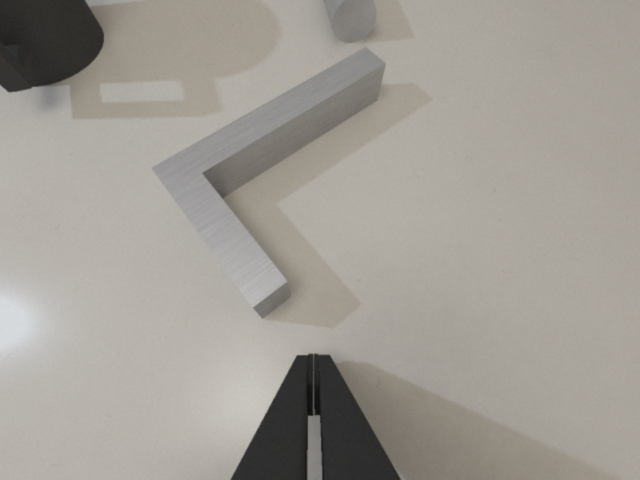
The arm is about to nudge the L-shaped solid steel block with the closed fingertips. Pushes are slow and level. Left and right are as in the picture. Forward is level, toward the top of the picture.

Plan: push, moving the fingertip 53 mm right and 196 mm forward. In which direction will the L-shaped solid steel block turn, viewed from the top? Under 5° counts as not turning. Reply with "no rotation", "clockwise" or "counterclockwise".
no rotation

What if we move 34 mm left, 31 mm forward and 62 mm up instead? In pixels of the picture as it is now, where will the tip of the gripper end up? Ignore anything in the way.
[188, 235]
